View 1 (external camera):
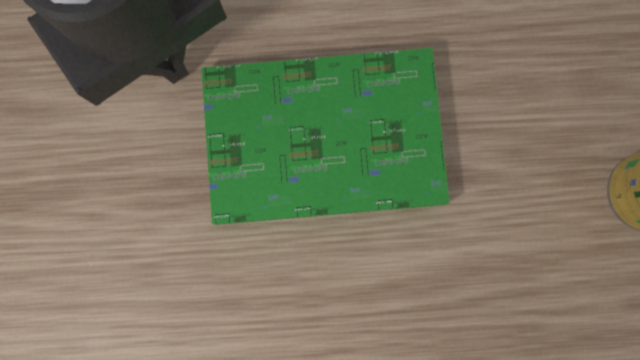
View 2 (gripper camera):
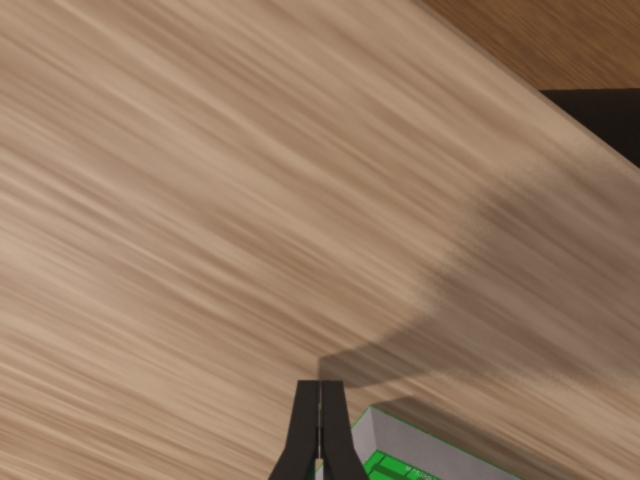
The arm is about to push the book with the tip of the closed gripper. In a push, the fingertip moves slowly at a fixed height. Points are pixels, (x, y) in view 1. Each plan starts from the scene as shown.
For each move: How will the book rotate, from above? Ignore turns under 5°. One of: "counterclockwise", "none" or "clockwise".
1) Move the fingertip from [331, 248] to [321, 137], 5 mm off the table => none
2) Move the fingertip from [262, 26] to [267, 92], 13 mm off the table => counterclockwise
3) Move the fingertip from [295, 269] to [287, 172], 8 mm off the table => clockwise
